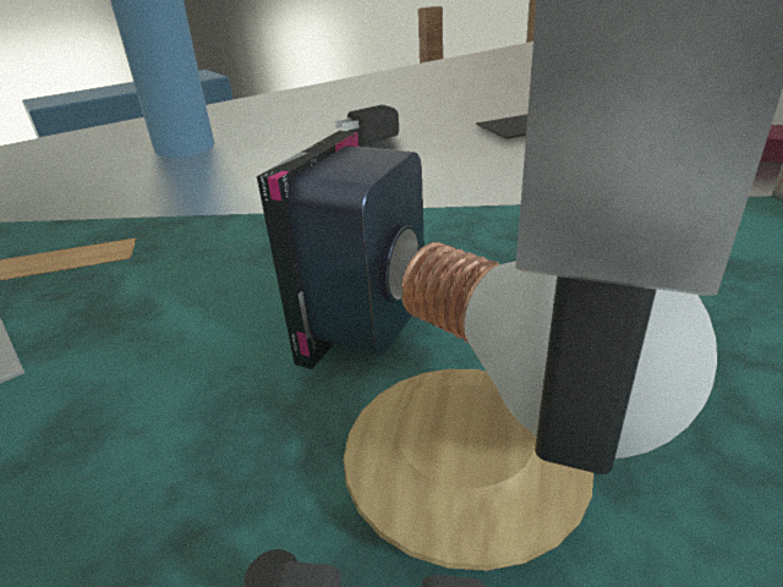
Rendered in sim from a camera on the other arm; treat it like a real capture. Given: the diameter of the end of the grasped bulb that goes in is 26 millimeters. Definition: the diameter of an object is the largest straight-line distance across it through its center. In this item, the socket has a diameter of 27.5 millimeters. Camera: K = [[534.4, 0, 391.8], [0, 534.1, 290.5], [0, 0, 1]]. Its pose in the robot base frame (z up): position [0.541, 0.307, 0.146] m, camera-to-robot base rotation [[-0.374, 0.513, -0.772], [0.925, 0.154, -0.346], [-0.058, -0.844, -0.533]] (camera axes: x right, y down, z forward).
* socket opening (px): [404, 264]
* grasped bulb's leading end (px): [426, 278]
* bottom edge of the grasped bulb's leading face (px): [415, 312]
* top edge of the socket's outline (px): [410, 229]
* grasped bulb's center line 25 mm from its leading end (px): [489, 305]
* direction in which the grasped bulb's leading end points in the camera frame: [-0.71, -0.33, 0.62]
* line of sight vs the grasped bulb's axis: 54°
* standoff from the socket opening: 20.0 mm
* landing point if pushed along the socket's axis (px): [371, 268]
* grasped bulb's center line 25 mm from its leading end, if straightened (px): [501, 292]
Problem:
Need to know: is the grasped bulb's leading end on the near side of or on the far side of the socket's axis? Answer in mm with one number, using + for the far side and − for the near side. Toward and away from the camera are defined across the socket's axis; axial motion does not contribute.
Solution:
-28.5
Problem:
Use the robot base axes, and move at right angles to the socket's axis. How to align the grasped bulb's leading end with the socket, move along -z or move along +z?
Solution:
-z
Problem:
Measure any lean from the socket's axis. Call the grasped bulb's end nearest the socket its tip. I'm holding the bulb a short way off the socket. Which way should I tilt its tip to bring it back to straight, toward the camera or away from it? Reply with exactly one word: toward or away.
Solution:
toward
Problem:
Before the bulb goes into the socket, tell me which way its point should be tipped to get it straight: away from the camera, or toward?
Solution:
Toward
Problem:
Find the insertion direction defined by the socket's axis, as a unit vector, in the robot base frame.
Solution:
[-0.05, -1.00, 0.00]
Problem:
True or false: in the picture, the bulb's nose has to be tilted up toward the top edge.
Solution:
False
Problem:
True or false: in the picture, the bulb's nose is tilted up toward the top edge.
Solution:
True
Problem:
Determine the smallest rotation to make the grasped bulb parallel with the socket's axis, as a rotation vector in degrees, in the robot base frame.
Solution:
[-1, 0, 20]
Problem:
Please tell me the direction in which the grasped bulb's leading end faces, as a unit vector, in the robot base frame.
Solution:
[-0.39, -0.92, -0.01]
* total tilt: 20°
